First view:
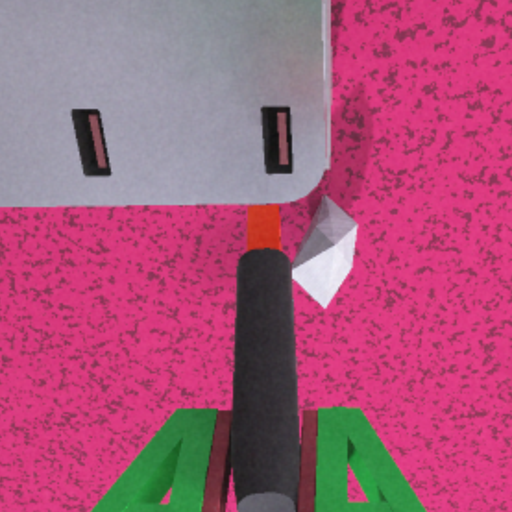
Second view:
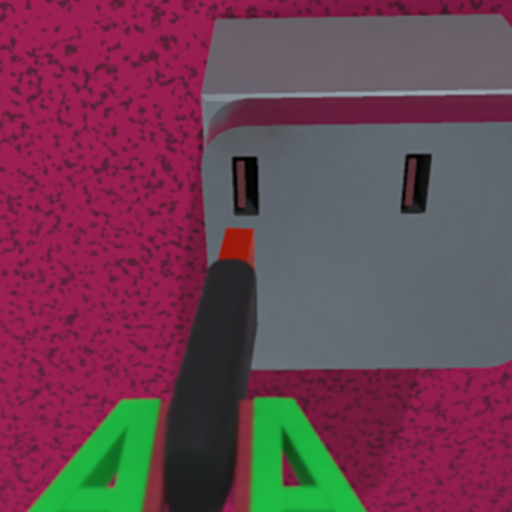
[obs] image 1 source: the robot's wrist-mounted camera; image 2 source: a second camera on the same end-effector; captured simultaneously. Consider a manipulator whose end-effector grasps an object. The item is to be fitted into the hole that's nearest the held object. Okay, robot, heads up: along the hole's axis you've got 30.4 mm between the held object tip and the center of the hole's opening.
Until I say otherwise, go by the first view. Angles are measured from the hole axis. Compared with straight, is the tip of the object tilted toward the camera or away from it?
The tip is tilted 3° toward the camera.

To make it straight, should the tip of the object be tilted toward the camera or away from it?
The tip should be tilted 3° away from the camera.

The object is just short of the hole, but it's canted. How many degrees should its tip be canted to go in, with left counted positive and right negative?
-4°

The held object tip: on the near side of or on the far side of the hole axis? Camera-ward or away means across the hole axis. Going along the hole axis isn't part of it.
far side

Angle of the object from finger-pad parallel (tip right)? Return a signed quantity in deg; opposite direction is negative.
-4

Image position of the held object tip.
(265, 239)

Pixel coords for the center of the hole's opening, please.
(277, 140)

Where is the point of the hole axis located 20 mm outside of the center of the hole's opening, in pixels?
(270, 194)

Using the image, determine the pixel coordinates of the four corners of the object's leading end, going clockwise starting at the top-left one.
(247, 204), (278, 203), (283, 271), (253, 273)

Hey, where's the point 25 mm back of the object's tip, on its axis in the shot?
(266, 350)

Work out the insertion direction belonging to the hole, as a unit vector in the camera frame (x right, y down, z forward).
[0.01, -0.62, 0.79]

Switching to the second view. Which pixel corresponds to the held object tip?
(241, 261)

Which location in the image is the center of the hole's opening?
(245, 186)

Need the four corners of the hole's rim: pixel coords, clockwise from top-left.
(231, 156), (258, 155), (259, 215), (234, 216)

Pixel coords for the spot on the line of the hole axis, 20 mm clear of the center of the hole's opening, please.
(242, 239)

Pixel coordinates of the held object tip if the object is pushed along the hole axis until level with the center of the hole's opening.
(246, 177)

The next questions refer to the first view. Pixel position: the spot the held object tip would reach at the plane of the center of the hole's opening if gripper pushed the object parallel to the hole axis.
(277, 151)

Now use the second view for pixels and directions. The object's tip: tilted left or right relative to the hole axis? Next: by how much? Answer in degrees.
4 degrees right

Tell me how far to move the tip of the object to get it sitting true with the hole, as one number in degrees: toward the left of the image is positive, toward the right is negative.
4°
